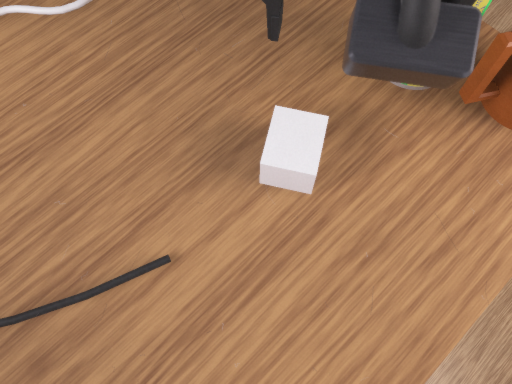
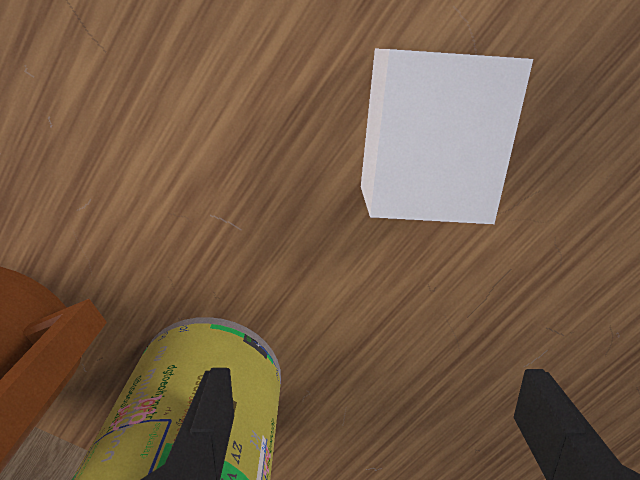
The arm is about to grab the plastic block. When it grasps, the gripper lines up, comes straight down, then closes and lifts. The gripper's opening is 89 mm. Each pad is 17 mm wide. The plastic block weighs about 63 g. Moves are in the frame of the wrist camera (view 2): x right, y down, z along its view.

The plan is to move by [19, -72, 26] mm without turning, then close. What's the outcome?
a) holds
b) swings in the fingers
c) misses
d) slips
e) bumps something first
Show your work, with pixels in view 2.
Open fingertips: [296, 172] and [536, 174]
Their height above the table: 9 mm
Way in: clear.
The fingers overlap it by 25 mm from their tips.
Width at the pads: 41 mm
Once gripped, the pads press on it head-on.
Weight: about 63 g
Center of mass: [432, 133], 18 mm horizontally from the middle of where it's gripped
The pads can hold that.
Answer: a

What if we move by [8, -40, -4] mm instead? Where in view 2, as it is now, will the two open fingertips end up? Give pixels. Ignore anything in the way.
[257, 264] and [551, 266]

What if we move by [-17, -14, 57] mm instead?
[219, 315] and [421, 316]
